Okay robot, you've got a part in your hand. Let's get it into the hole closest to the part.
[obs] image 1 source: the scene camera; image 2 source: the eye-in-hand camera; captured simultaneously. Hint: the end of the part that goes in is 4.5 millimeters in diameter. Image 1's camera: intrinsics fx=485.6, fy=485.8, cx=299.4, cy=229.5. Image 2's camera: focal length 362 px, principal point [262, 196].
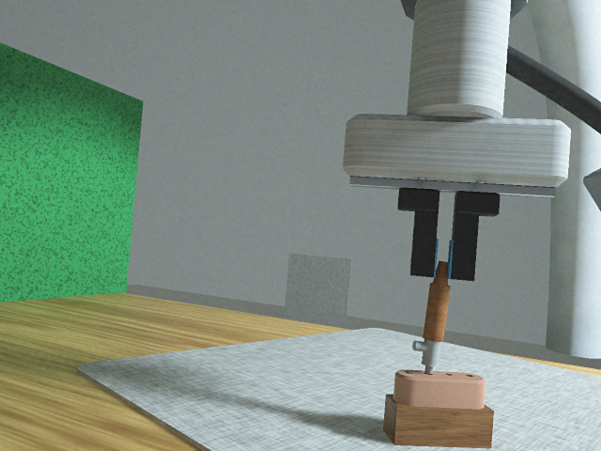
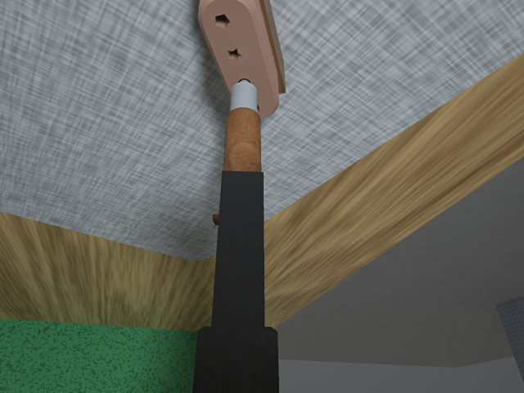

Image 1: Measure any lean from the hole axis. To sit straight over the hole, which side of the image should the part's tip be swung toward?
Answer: Right
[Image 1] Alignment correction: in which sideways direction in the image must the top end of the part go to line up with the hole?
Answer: Left
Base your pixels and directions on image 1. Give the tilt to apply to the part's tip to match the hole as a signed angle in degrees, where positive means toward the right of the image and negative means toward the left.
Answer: +3°
